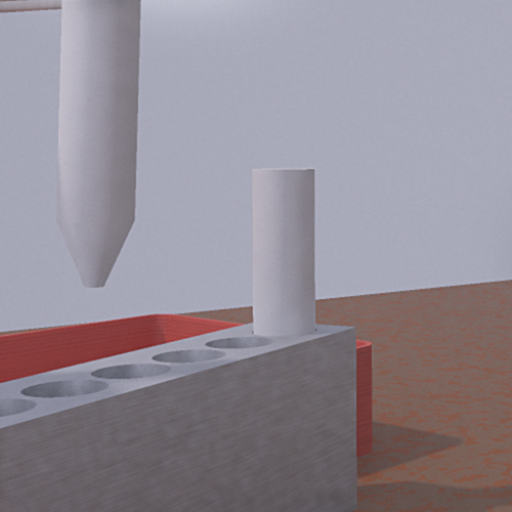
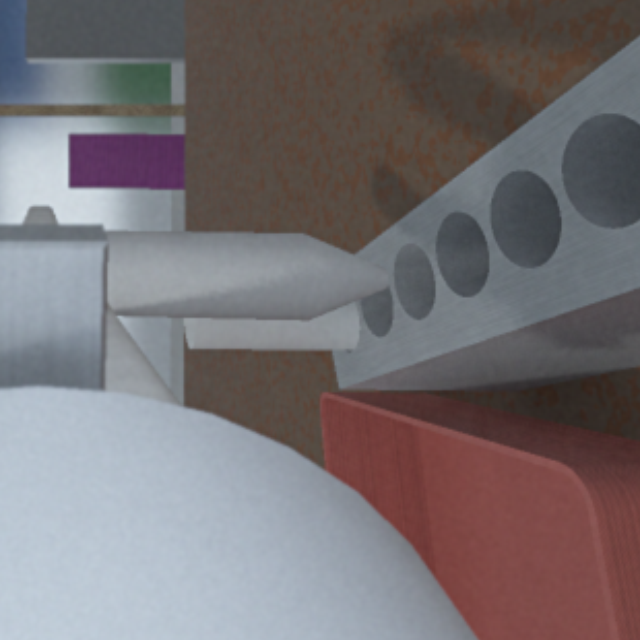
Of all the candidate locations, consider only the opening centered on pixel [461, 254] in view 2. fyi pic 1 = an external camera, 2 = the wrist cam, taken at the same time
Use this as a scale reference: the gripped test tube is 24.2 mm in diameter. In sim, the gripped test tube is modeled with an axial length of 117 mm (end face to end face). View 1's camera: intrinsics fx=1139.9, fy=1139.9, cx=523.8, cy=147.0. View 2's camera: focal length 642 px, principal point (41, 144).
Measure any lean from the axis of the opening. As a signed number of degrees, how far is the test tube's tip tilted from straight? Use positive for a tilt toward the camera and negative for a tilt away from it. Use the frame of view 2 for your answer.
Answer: +2°

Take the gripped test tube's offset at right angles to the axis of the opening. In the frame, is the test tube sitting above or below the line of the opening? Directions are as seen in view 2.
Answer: Below

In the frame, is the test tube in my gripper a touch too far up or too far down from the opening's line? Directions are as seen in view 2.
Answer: down

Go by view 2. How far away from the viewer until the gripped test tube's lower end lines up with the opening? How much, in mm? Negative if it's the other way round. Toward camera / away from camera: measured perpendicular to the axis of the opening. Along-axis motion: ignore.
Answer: +9.2

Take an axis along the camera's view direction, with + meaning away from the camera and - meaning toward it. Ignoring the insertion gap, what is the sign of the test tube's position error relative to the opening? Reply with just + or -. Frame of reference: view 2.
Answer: -

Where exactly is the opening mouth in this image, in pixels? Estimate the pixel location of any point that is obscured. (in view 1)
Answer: (131, 371)

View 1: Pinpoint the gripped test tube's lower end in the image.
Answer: (94, 286)

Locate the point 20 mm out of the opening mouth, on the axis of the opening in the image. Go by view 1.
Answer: (131, 310)

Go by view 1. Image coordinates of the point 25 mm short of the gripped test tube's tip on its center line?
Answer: (96, 210)

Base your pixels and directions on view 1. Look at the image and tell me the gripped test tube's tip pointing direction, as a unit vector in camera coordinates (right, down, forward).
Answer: [-0.02, 1.00, -0.01]

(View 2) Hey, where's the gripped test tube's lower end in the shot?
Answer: (383, 278)

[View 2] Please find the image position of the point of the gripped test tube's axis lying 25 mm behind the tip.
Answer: (292, 276)

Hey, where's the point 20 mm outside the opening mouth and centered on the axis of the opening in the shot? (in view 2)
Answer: (393, 253)

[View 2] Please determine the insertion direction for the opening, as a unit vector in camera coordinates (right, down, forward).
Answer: [1.00, 0.00, -0.02]

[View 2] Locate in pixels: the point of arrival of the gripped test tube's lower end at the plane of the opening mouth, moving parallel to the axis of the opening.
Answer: (484, 278)

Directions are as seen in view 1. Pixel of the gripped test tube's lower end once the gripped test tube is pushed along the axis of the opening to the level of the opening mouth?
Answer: (94, 372)
